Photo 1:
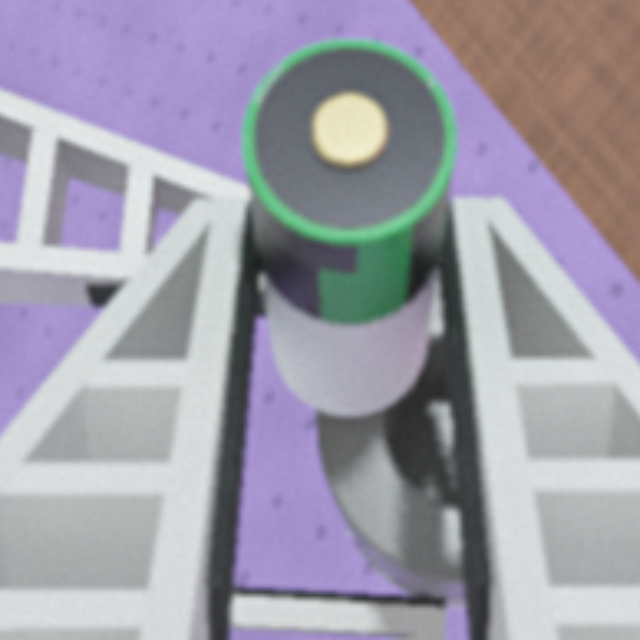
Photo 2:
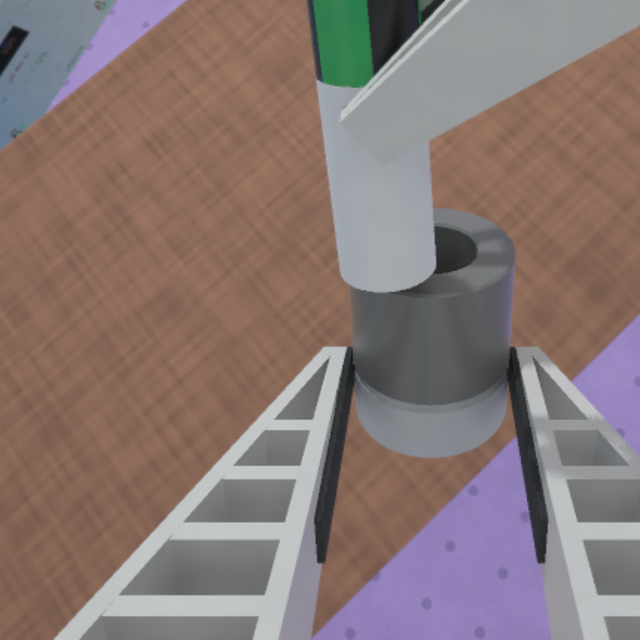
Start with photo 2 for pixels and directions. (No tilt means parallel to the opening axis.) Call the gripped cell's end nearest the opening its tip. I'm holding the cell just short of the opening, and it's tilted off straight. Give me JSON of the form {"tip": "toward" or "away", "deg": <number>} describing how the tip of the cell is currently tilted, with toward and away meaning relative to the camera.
{"tip": "toward", "deg": 2.6}
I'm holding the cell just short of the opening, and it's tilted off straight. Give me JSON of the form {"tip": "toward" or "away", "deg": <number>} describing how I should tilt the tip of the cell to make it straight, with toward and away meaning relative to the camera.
{"tip": "away", "deg": 2.6}
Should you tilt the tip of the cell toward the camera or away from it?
away
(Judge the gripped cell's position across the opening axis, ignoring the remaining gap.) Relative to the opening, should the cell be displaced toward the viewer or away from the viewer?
Away from the viewer
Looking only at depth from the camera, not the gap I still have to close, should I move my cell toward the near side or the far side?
Toward the far side.
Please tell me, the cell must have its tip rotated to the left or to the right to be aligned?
To the left.
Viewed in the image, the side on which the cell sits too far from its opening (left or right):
Left
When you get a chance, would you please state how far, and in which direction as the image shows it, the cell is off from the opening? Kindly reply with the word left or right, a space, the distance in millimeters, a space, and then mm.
left 6.7 mm
